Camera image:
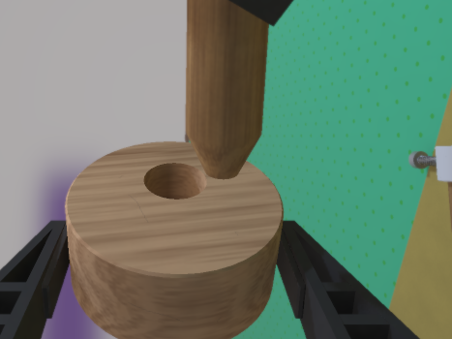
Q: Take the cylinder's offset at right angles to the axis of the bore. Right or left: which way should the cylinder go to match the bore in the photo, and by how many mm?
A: Left, 8.7 mm
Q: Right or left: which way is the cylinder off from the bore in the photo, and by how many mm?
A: Right, 8.7 mm
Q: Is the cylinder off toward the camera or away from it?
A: toward
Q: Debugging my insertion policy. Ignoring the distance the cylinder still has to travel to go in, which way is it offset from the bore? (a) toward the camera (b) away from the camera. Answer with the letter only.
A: a
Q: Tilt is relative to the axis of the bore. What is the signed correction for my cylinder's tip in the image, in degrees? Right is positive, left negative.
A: -2°
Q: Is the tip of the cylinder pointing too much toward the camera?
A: Yes
